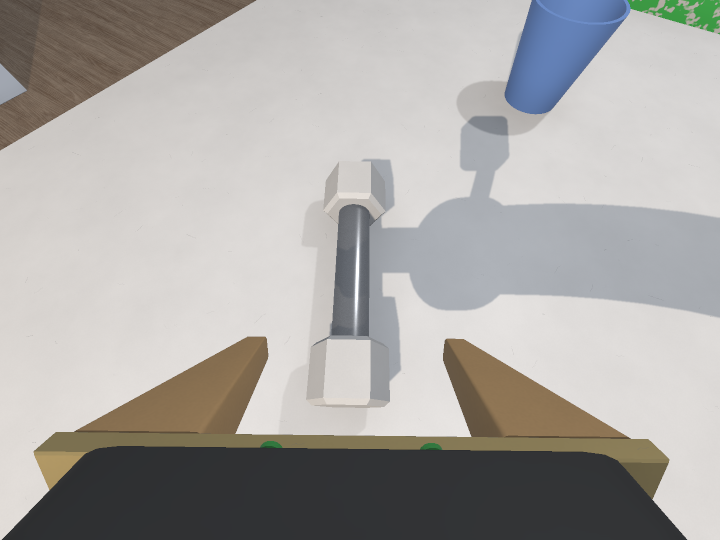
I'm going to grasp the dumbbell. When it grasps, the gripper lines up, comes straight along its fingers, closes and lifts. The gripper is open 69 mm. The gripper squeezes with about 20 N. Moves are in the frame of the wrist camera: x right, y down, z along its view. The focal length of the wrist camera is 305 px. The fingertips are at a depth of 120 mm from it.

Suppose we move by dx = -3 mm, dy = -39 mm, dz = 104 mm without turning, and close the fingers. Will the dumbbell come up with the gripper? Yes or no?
Yes

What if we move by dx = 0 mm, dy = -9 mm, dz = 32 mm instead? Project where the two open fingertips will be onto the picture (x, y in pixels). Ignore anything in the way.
(287, 311) and (425, 313)

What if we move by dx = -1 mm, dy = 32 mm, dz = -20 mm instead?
(246, 460) and (459, 463)

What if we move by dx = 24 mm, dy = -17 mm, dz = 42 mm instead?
(336, 295) and (466, 296)

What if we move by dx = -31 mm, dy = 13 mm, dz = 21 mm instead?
(214, 363) and (364, 365)
